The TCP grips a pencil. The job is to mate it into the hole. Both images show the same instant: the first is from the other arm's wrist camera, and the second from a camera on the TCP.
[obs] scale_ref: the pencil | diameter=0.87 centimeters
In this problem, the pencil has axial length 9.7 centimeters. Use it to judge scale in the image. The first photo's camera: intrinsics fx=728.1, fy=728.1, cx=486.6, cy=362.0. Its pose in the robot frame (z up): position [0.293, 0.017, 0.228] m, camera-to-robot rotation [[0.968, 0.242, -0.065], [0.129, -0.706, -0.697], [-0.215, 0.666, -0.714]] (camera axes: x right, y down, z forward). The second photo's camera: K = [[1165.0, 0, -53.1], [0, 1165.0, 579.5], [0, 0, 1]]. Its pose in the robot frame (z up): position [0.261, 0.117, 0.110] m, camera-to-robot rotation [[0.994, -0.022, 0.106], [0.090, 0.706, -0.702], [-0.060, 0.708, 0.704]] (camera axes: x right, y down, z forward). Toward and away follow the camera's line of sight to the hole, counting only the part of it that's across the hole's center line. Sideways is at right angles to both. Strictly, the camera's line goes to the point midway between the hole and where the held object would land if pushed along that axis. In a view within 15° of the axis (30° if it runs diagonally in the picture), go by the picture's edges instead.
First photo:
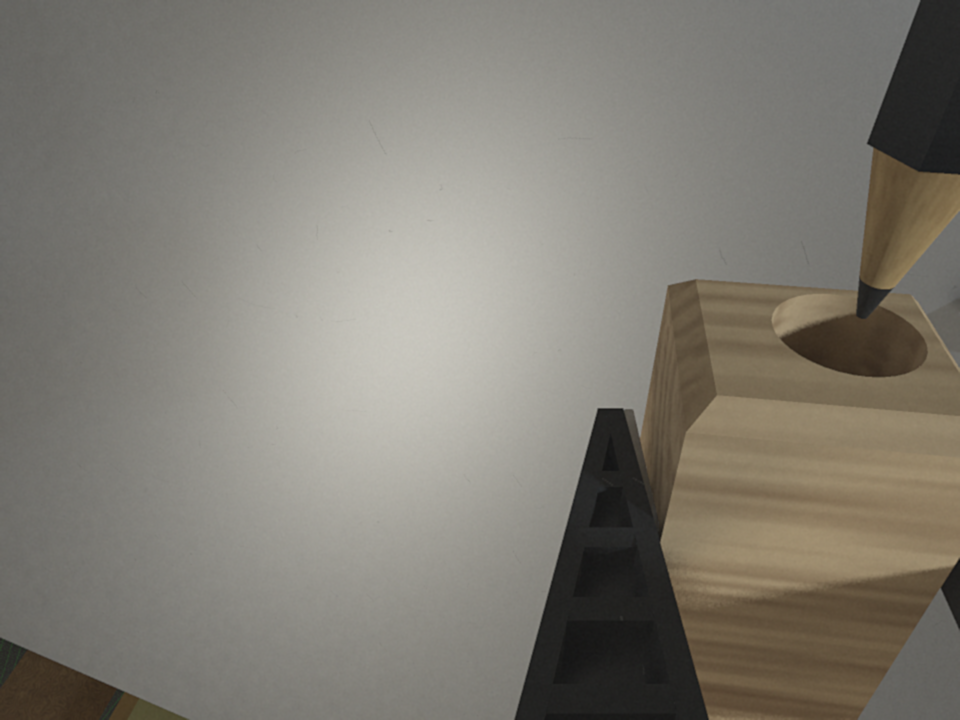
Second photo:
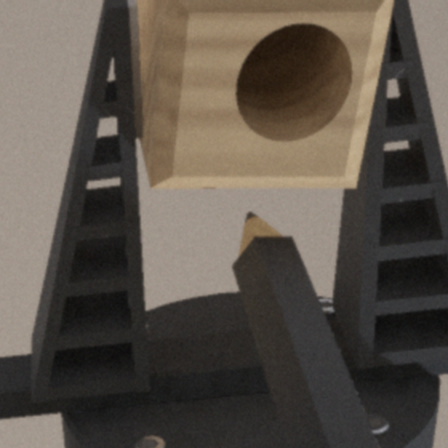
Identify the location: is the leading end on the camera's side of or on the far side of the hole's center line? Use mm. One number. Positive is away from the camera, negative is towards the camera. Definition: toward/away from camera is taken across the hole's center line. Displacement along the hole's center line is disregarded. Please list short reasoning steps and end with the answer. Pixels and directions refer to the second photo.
The second photo: leading end at (249, 214), hole at (293, 84)
The first photo: leading end at (861, 315), hole at (847, 332)
Let g be the gap along the axis, d the offset away from the second photo's camera, and s the offset to the right in the second photo
s ≈ -11.2 mm
In the second photo it looks 10.1 mm out along the axis: 0.34 g + 0.94 d + 0.09 s = 10.1
In the first photo it looks 1.5 mm out along the axis: 0.86 g - 0.29 d + 0.42 s = 1.5
Solving: g = 10.0 mm, d = 8.2 mm
=> 8.2
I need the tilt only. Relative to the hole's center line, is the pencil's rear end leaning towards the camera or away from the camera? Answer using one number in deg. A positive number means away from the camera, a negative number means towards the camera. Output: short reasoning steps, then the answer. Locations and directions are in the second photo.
If it were straight, the pencil would be seen about 24° from end-on
It's seen about 27° from end-on
Its rear end leans 27 - 24 = 3° away from the camera, so its leading end points towards the camera
=> 3
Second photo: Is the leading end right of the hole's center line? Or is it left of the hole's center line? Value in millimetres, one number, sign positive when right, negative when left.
-11.2
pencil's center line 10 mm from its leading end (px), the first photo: (912, 199)
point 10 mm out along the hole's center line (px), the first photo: (881, 242)
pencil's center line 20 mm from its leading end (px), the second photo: (277, 291)
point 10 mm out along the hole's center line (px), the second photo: (308, 109)
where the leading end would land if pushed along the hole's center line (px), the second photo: (238, 185)
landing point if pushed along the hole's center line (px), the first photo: (824, 413)
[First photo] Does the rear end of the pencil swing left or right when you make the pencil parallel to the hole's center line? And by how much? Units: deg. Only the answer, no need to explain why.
2° left
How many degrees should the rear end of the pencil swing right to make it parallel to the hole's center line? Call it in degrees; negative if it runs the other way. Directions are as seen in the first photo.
-2
